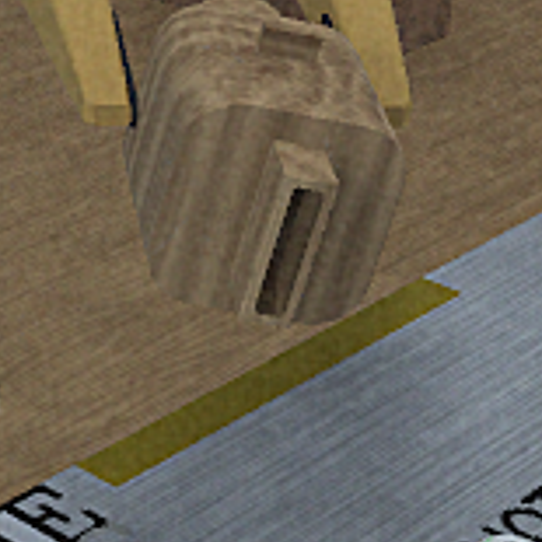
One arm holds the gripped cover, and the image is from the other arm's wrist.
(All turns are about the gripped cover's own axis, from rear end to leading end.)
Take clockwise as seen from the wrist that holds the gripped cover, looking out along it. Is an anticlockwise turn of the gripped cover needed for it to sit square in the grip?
no
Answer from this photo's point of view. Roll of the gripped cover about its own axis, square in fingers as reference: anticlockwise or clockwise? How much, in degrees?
12° clockwise
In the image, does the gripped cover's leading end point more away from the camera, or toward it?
toward
